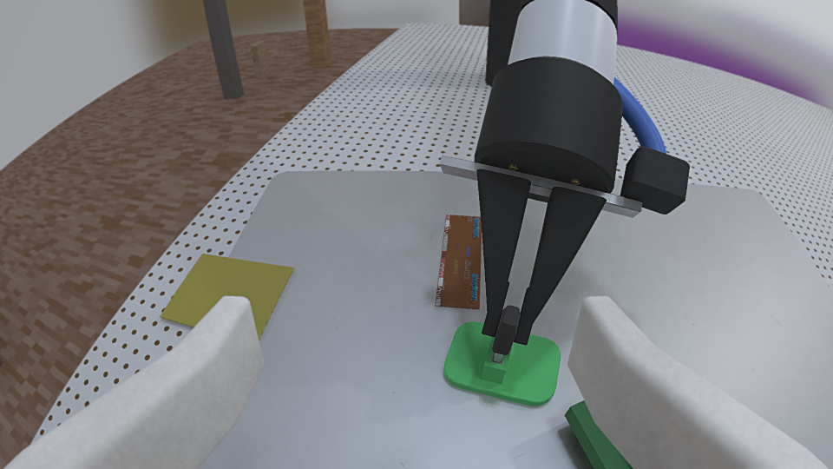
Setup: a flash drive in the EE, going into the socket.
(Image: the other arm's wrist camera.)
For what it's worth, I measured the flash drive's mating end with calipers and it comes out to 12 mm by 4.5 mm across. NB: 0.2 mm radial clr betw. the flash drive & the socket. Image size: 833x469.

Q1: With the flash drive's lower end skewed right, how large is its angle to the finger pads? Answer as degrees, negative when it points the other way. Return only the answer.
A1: 0
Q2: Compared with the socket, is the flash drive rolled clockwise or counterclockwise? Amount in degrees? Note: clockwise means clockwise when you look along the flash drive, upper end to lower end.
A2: 0°
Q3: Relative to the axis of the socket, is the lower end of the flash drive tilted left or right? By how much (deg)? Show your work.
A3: Lower end at [498, 353]
30 mm back along its center line: [509, 322]
If it were straight, that would be at [507, 321]
The difference has a component of 2.1 px right
At about 1.98 px/mm, that's 2.1 / 1.98 = 1.1 mm
Its upper end leans asin(1.1 / 30) = 2° that way, so its lower end points left
So: left, 2°
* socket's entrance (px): [499, 353]
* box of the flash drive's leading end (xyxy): [492, 343, 505, 363]
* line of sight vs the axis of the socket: 33°
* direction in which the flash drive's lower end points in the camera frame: [-0.01, 0.75, 0.66]
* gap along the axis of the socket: 0.2 mm
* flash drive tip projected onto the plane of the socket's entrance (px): [498, 353]
